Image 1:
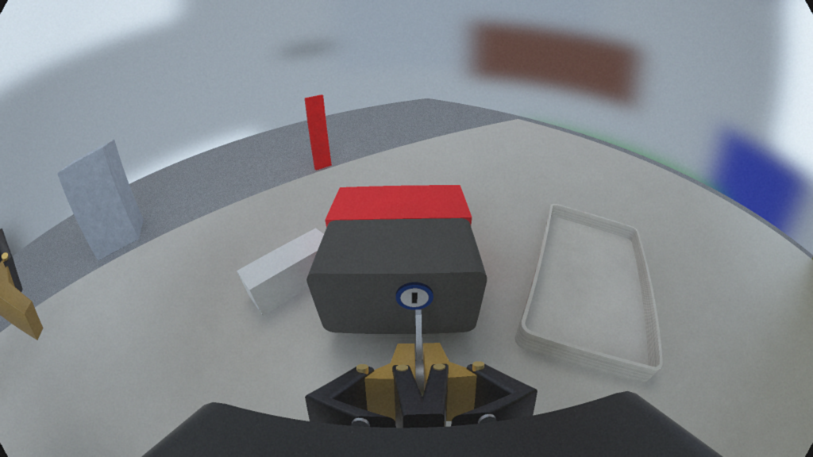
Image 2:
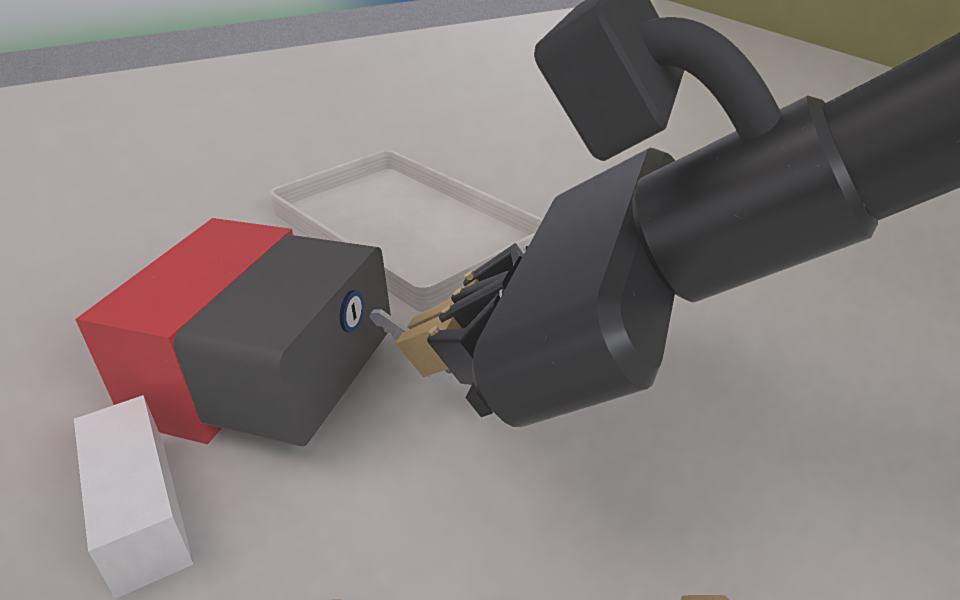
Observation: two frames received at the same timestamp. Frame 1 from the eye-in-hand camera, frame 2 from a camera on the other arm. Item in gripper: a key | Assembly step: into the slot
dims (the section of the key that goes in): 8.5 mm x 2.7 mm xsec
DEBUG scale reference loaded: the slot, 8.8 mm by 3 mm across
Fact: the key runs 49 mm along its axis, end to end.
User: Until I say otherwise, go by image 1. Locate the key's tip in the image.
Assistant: (418, 310)

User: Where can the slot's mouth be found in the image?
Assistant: (414, 297)

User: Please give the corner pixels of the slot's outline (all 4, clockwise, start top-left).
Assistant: (411, 292), (417, 292), (417, 303), (411, 303)

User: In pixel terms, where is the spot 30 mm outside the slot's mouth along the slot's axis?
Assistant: (415, 346)

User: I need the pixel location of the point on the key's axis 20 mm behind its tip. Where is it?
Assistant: (418, 349)

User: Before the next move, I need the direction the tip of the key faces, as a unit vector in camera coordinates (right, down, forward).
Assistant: [-0.01, -0.92, 0.39]

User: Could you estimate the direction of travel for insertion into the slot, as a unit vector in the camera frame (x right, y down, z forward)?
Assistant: [0.00, -0.56, 0.83]

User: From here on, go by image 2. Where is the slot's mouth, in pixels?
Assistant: (353, 311)

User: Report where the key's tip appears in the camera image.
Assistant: (371, 312)

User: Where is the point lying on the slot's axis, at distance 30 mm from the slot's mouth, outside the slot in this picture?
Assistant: (413, 321)

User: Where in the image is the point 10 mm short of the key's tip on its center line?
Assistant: (389, 325)

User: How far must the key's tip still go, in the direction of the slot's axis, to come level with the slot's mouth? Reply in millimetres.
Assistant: 8.0 mm

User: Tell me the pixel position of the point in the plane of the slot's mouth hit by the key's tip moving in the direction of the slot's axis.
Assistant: (355, 310)

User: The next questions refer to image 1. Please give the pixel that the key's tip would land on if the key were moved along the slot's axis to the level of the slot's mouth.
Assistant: (417, 298)

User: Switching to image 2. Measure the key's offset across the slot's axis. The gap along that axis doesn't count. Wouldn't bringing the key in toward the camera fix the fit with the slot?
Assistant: Yes

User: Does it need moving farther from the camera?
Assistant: No.

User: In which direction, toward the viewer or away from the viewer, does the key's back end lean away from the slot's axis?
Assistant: away

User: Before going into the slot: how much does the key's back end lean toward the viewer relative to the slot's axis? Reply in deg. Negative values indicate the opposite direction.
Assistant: -22

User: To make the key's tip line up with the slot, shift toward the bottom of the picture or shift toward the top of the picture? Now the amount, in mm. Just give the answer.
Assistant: 0.7 mm down

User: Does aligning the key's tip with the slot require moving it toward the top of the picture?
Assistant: no

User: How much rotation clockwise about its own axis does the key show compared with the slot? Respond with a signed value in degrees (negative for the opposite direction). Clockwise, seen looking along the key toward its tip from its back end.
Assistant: 0
